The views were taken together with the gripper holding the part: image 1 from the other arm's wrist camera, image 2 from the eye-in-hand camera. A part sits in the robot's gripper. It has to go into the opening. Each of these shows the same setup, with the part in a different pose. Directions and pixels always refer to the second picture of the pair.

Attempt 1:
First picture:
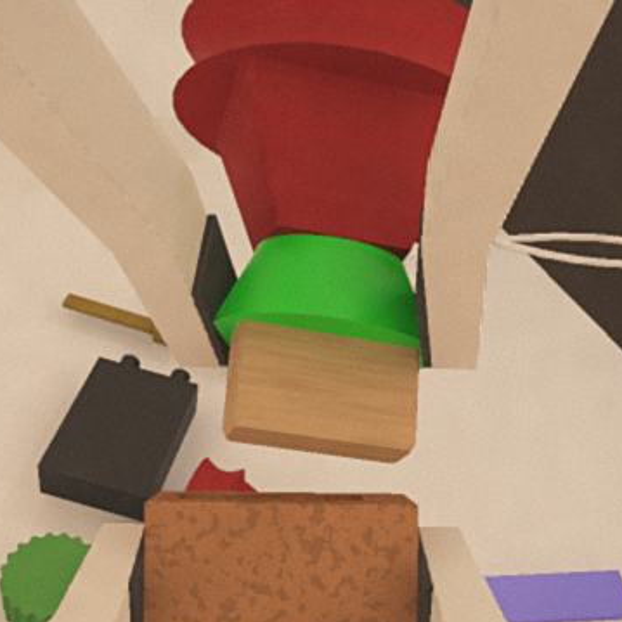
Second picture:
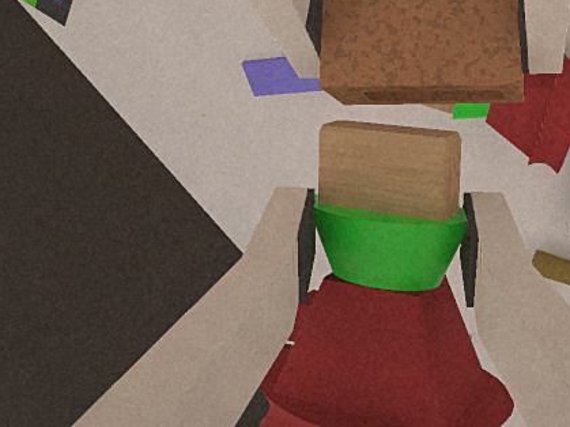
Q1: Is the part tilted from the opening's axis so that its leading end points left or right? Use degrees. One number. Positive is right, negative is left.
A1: +0.5
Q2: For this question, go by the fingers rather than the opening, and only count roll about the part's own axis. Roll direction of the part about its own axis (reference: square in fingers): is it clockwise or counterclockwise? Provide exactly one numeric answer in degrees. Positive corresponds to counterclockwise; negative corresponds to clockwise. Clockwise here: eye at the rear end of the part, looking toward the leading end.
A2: +24.1
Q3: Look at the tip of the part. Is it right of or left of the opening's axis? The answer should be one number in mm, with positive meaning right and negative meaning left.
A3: -9
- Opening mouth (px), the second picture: (434, 96)
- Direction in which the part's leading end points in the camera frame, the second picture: [0.03, -0.99, -0.14]

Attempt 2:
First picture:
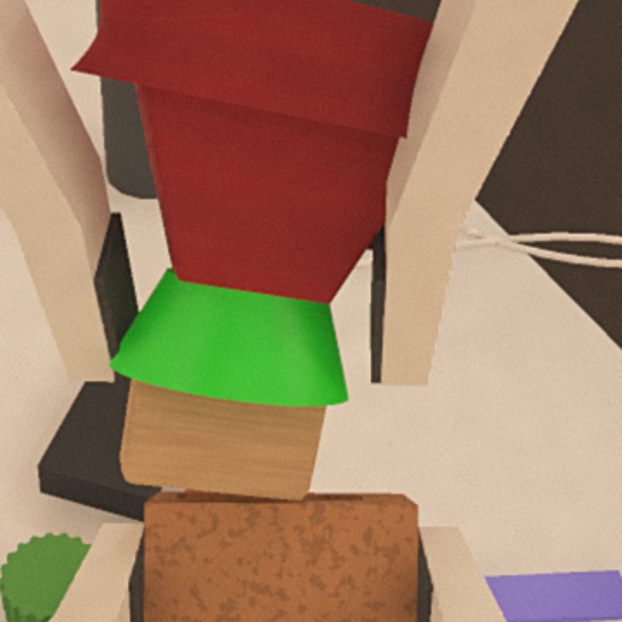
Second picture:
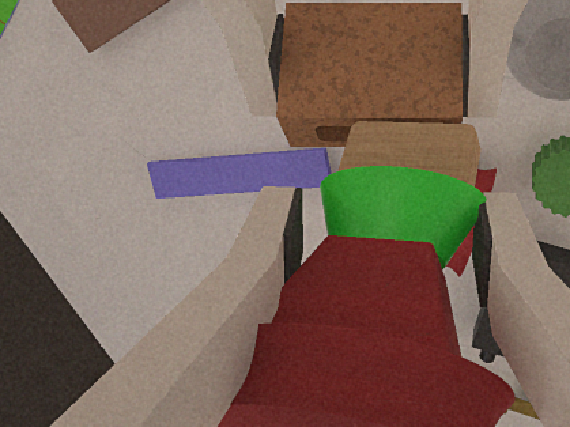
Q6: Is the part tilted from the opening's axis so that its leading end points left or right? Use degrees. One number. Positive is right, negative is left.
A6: +10.5
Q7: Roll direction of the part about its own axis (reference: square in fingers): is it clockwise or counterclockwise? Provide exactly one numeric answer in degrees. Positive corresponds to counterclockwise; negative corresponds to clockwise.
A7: +14.0
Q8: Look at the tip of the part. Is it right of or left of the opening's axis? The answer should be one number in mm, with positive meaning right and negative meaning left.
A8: +8
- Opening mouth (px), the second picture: (380, 134)
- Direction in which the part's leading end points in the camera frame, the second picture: [0.20, -0.78, 0.60]

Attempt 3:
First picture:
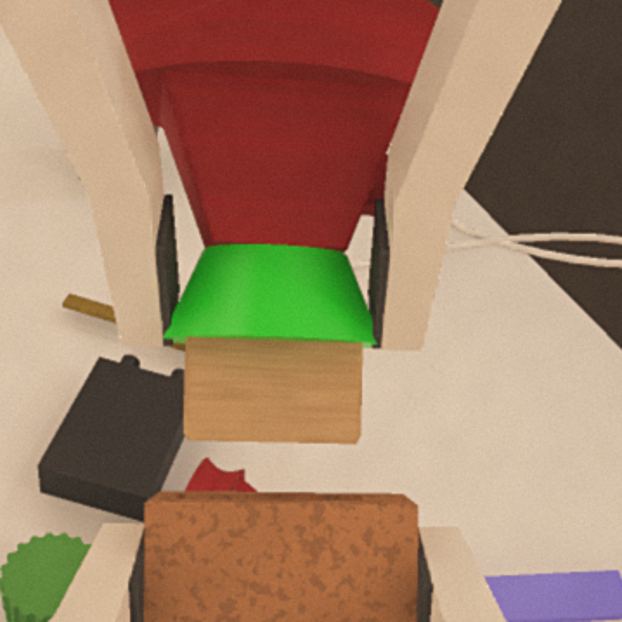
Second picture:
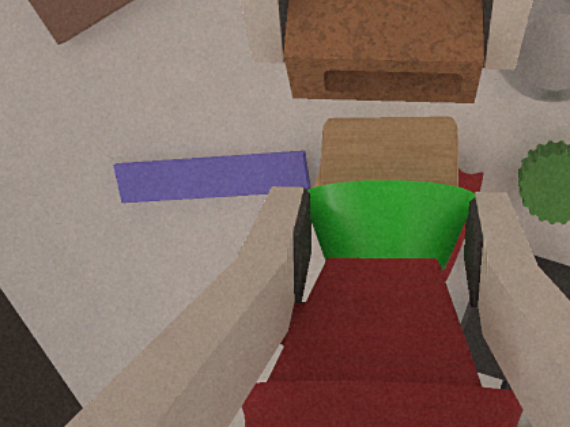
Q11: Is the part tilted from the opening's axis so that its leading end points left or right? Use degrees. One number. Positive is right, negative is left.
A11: +0.6
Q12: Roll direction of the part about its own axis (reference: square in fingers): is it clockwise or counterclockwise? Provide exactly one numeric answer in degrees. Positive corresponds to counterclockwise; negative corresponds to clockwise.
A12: +7.1
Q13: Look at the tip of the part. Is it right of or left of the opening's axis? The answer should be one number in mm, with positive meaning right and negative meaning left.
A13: 0
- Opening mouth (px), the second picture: (392, 83)
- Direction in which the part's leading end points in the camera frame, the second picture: [0.03, -0.91, 0.41]

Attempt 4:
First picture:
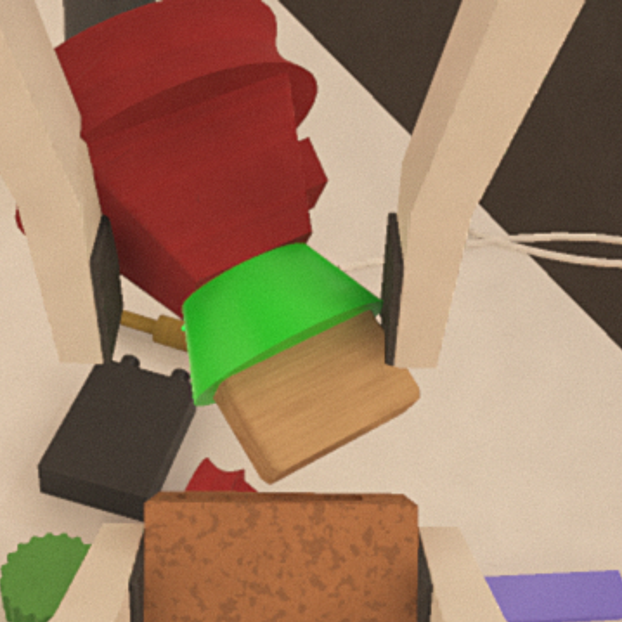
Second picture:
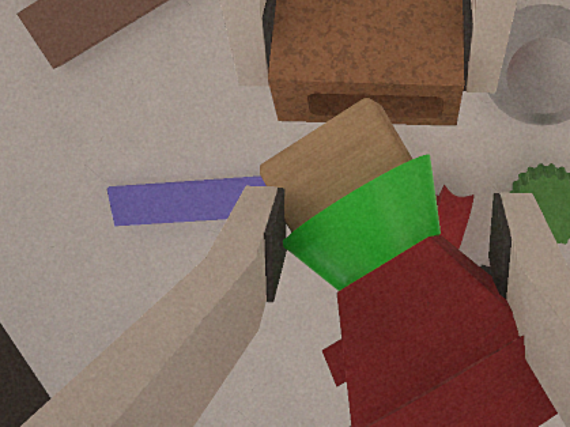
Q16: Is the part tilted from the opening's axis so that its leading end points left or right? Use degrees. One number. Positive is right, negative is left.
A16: -31.8
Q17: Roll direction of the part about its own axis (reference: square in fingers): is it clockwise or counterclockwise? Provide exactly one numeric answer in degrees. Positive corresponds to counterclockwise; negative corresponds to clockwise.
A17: +16.0
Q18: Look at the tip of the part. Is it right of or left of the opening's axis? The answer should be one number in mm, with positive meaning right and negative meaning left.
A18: -12
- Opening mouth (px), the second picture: (375, 106)
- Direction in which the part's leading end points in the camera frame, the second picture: [-0.50, -0.84, 0.23]
